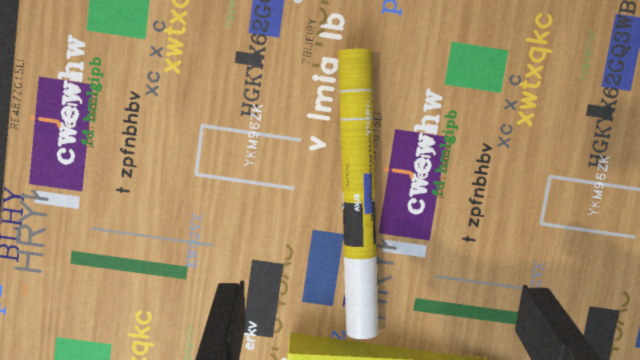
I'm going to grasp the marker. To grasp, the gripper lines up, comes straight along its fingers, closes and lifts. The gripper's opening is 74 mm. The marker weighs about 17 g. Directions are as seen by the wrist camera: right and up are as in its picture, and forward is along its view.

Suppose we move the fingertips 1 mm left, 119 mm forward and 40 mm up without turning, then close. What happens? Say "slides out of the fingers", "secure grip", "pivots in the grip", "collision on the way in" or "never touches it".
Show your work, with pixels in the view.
Open fingertips: (277, 166) and (427, 169)
Their height above the table: 8 mm
Way in: clear.
The fingers overlap it by 10 mm from their tips.
Width at the pads: 16 mm
Once gripped, the pads press on it about 10° from head-on.
Weight: about 17 g
Center of mass: (358, 196)
The pads can hold that.
Answer: secure grip

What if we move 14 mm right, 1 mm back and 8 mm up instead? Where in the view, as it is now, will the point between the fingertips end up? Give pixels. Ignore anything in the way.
(436, 277)

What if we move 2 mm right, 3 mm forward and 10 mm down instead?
(386, 340)
